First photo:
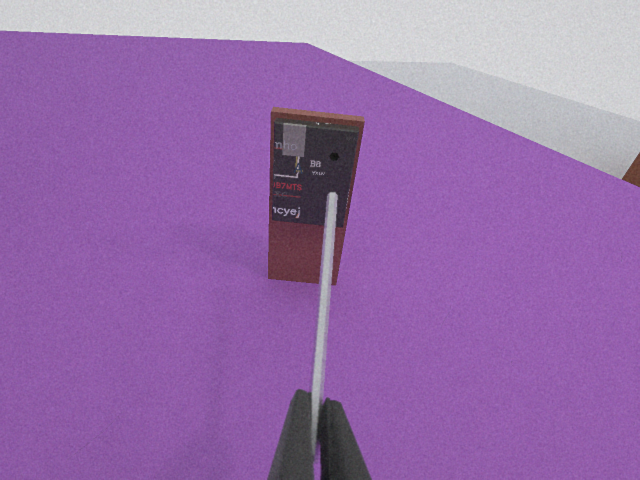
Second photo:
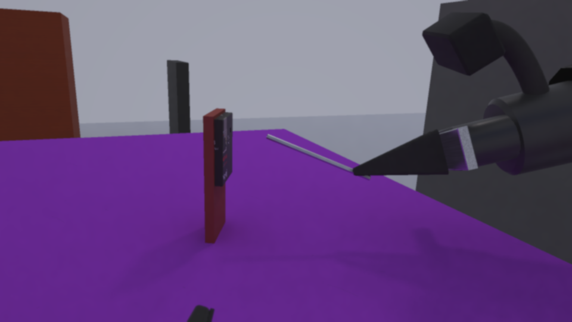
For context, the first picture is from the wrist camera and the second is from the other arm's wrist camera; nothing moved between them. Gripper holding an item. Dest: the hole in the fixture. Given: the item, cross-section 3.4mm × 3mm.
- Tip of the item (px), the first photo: (332, 194)
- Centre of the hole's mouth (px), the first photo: (334, 156)
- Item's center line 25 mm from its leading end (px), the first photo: (327, 258)
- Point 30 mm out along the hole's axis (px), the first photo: (334, 194)
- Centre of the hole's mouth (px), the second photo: (230, 130)
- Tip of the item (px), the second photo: (266, 136)
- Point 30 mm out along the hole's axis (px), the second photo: (274, 132)
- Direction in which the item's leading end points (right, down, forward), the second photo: [-0.93, -0.38, -0.03]
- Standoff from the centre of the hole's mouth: 25.2 mm
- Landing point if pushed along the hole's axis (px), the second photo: (230, 134)
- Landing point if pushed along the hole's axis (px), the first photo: (332, 163)
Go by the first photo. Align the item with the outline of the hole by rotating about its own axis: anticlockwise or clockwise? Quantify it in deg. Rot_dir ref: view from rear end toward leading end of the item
Hard to tell from this view: somewhere between 19° clockwise and 9° anticlockwise. I'd look again from closer, or from another side.
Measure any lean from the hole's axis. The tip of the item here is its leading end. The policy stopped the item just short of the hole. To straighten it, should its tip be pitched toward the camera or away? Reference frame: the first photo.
Its tip should be pitched away from the camera.
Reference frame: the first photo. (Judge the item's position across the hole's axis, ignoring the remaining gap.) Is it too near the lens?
No
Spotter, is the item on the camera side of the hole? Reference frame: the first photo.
No
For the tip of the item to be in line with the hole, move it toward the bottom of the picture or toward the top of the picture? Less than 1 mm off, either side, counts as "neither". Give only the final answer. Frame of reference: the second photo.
Up
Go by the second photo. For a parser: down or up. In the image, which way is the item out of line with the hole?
down
